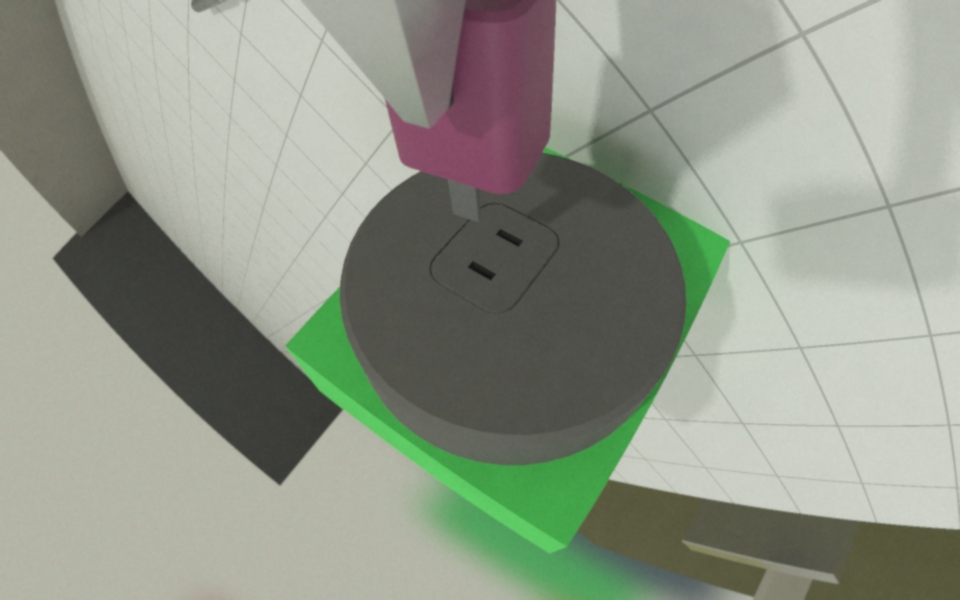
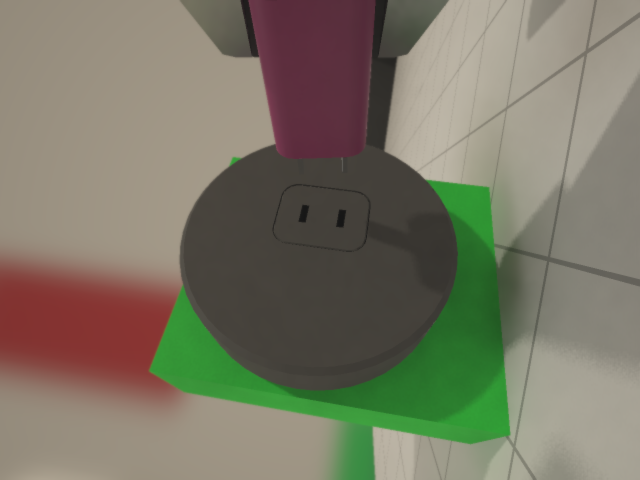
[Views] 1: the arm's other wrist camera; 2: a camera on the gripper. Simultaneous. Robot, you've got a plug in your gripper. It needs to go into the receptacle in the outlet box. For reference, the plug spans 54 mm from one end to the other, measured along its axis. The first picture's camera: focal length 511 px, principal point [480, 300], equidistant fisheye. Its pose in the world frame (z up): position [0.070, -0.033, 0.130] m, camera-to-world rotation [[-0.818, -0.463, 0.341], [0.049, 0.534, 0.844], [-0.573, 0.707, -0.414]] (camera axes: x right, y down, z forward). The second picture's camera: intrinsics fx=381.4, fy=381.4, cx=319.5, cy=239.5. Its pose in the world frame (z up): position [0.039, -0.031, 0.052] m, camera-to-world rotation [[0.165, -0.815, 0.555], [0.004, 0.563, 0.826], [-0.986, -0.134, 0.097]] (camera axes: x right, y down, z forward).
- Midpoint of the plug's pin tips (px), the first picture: [479, 196]
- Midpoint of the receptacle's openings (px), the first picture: [495, 253]
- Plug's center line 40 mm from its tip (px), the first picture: [465, 47]
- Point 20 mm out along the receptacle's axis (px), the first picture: [496, 201]
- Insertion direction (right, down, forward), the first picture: [0.01, 0.51, 0.86]
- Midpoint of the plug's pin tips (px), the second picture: [323, 166]
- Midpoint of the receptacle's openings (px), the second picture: [322, 215]
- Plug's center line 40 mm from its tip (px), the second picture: [315, 32]
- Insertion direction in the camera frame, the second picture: [0.01, 0.53, 0.85]
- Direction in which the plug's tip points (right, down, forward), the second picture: [0.05, 0.55, 0.83]
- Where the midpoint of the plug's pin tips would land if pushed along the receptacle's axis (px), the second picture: [323, 205]
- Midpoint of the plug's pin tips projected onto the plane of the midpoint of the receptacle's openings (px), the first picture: [480, 246]
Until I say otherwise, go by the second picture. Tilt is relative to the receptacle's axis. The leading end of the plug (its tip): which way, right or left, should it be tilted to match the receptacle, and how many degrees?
Left, 2°
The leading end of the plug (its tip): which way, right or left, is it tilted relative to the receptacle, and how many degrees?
Right, 2°
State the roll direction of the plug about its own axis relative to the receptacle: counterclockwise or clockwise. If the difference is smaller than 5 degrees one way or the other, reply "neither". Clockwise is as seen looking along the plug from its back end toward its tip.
Counterclockwise
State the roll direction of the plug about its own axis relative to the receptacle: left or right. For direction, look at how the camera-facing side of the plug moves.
Right
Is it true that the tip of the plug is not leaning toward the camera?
No
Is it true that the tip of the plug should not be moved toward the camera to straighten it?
Yes
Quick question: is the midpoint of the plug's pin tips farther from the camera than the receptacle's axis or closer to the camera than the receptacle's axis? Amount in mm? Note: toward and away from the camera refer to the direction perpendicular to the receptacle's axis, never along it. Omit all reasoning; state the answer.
Farther, 4 mm
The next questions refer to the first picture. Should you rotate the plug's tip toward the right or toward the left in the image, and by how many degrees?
Toward the left, 3°
